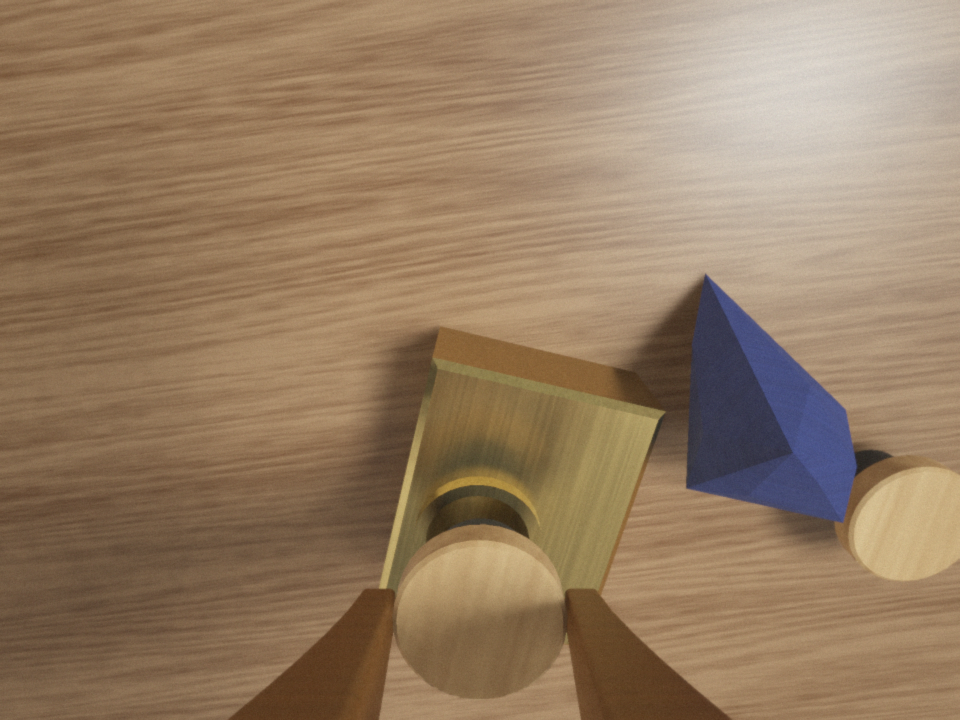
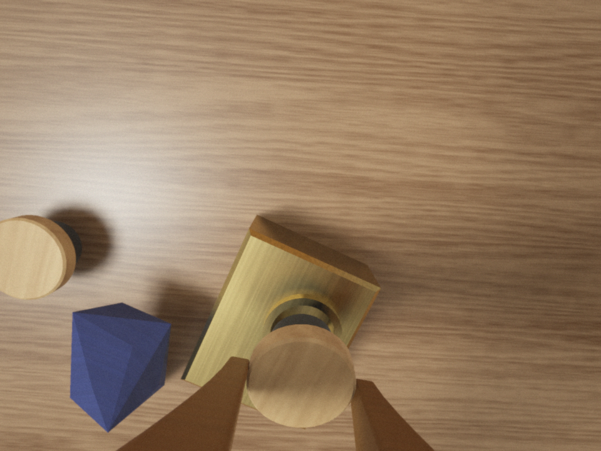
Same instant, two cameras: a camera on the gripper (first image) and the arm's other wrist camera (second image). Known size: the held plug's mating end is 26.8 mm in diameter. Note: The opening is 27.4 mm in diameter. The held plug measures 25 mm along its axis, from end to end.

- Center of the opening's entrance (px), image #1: (477, 542)
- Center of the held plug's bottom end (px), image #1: (480, 565)
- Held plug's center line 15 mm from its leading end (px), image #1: (480, 597)
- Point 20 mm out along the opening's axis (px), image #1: (477, 591)
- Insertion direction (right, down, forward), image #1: [0.00, -0.29, 0.96]
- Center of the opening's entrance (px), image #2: (302, 336)
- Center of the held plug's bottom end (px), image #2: (301, 341)
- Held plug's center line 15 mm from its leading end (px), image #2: (301, 366)
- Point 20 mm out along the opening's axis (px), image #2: (303, 361)
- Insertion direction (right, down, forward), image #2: [-0.01, -0.20, 0.98]
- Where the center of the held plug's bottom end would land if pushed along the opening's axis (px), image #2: (301, 332)
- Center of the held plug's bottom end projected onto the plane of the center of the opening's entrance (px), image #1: (480, 547)

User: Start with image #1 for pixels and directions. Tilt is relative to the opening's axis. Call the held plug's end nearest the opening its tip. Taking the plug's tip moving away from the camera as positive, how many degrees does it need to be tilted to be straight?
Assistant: -7°

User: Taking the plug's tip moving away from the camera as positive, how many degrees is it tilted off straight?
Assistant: 7°

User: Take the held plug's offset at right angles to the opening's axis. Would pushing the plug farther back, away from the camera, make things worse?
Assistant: Yes
